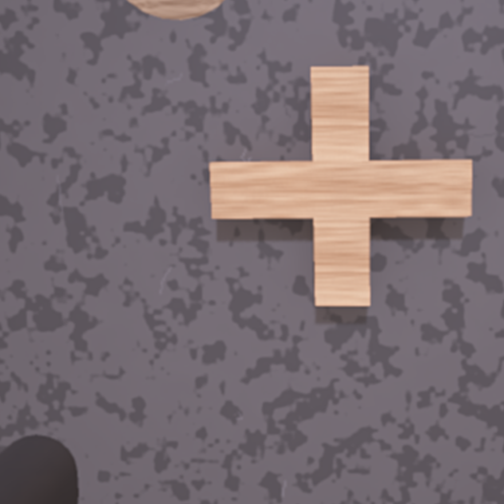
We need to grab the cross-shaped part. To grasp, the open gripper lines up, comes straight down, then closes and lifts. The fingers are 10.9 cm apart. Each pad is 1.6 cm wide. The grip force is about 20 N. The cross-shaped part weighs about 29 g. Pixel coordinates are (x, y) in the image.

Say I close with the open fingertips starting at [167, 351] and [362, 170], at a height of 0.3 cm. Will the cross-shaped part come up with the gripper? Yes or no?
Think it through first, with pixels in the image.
Way in: a finger hits the cross-shaped part at [361, 146].
Answer: No
